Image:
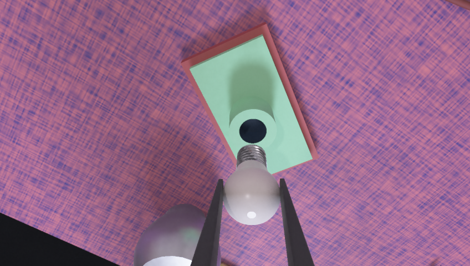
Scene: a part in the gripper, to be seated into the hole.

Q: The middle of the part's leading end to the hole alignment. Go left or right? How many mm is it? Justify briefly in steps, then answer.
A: Leading end at [251, 156], hole at [252, 131]
Gap along the axis ≈ 34.4 mm
Pushed straight in, it lands at [249, 130]
Its miss has a component of 3.6 px left
Scale that way ≈ 1.51 px/mm
Offset = 3.6 / 1.51 = 2.4 mm
Answer: Right, 2.4 mm

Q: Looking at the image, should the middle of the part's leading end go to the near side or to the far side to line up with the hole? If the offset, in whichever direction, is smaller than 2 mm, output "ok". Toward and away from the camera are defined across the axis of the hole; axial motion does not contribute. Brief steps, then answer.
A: Leading end at [251, 156], hole at [252, 131]
Gap along the axis ≈ 34.4 mm
Pushed straight in, it lands at [249, 130]
Its miss has a component of 1.6 px to the near side
Scale that way ≈ 1.36 px/mm
Offset = 1.6 / 1.36 = 1.2 mm
Answer: ok

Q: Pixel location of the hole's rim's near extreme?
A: [251, 118]

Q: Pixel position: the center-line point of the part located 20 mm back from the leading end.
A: [251, 176]

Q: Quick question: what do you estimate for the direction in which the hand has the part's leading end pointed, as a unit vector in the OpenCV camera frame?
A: [0.04, -0.48, 0.88]

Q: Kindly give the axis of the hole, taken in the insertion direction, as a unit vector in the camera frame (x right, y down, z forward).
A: [0.00, -0.44, 0.90]

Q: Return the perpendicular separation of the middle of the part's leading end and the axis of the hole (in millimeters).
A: 2.7 mm
